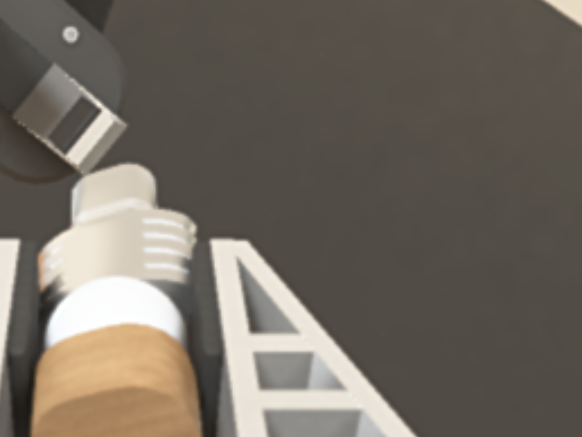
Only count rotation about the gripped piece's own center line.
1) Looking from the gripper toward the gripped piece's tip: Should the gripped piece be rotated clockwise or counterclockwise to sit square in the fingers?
clockwise
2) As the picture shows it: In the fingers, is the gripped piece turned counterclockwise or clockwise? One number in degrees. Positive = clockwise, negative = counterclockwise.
-19
